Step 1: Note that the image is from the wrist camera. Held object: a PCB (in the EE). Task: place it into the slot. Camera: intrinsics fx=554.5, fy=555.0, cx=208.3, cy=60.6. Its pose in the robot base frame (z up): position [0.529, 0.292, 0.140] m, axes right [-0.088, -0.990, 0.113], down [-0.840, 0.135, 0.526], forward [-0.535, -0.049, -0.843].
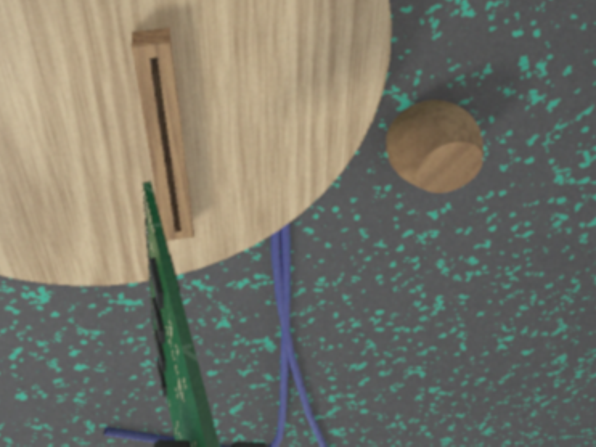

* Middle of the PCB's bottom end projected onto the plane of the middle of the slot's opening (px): (148, 149)

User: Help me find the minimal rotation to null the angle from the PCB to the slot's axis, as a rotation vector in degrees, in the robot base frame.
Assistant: [-9, 11, 0]

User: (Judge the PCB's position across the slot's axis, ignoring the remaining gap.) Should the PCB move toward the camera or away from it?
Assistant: away

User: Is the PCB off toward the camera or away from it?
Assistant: toward
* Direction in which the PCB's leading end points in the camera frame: [-0.28, -0.65, 0.71]
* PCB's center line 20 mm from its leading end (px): (175, 370)

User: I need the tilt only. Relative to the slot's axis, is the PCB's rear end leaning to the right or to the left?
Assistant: Right

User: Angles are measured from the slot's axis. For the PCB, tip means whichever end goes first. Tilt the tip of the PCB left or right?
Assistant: Right
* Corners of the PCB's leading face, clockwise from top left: (141, 185), (151, 183), (158, 327), (152, 329)

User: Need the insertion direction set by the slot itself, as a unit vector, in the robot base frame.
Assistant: [0.00, 0.00, -1.00]

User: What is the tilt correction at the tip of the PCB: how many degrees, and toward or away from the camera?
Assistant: 10° away from the camera

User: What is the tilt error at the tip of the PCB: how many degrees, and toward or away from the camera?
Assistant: 10° toward the camera
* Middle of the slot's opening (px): (167, 154)
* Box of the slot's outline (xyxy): [149, 58, 181, 231]

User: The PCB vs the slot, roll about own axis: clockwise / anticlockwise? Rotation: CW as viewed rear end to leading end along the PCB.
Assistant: Clockwise

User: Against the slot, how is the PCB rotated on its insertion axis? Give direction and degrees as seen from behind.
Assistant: Clockwise 4°
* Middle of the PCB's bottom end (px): (151, 268)

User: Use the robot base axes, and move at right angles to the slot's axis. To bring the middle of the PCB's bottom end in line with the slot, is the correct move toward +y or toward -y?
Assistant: -y
